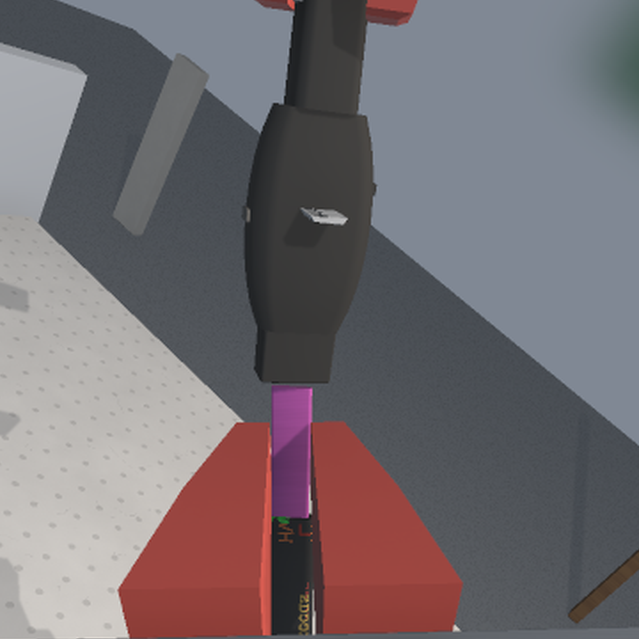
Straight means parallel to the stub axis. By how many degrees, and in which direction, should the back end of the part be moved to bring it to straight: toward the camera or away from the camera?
3°, away from the camera
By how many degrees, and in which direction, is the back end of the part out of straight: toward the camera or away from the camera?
3°, toward the camera
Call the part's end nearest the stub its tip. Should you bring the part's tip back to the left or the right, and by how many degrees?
The right, 5°
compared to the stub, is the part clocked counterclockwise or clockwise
counterclockwise
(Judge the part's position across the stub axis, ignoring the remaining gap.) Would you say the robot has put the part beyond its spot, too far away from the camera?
No
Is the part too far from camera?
No
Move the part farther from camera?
Yes
